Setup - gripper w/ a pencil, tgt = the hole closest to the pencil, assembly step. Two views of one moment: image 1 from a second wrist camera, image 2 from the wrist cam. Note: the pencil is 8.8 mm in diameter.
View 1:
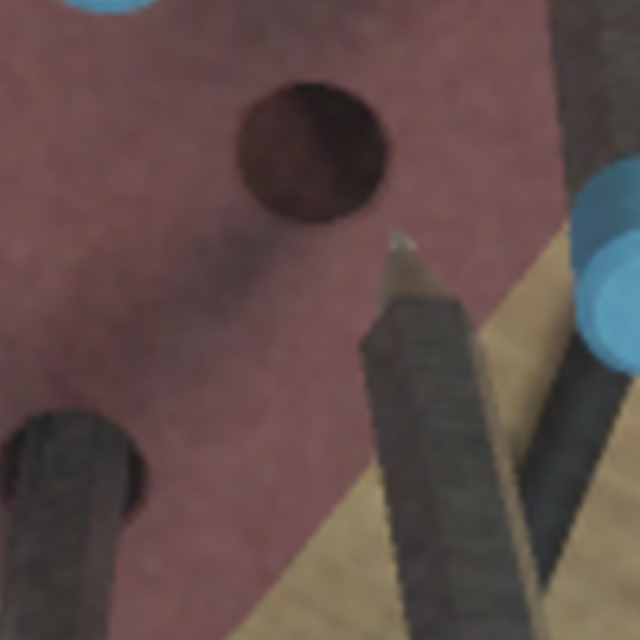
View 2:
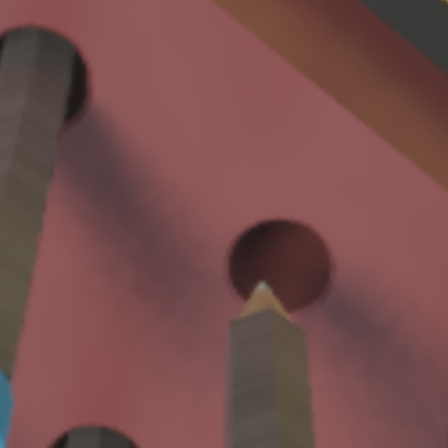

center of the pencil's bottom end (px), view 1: (399, 235)
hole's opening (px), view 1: (311, 158)
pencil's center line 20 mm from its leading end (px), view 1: (426, 369)
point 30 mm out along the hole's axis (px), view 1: (304, 339)
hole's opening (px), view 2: (279, 269)
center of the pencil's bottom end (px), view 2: (262, 286)
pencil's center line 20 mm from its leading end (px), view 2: (265, 360)
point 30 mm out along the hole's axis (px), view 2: (279, 396)
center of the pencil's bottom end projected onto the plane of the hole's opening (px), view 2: (263, 213)
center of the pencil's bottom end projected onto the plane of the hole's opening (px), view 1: (398, 129)

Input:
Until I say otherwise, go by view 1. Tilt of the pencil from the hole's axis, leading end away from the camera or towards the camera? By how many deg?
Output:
1° towards

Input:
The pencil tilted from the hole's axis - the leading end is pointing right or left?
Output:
left

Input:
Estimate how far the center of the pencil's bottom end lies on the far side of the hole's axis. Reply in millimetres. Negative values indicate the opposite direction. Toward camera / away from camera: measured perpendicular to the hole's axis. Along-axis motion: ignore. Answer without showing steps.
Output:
-2.6

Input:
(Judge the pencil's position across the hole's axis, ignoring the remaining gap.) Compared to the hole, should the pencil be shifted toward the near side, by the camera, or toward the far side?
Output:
Toward the far side, 2.6 mm.

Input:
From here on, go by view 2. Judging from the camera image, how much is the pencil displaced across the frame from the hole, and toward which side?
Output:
1.9 mm toward the left

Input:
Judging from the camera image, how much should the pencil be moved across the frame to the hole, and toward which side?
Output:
1.9 mm toward the right
